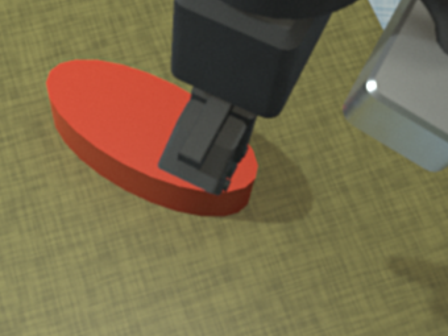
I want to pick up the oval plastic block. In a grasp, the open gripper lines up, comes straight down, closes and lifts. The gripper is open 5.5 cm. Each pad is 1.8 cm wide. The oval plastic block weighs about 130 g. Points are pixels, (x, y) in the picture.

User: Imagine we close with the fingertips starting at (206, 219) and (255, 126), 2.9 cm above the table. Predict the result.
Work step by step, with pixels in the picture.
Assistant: Way in: clear.
The fingers overlap it by 0.4 cm from their tips.
Width at the pads: 3.7 cm
Once gripped, the pads press on it about 20° from head-on.
Weight: about 130 g
Center of mass: (149, 138), 4.5 cm horizontally from the middle of where it's gripped
The pads can hold that.
Answer: It's held firmly, and lifts cleanly.
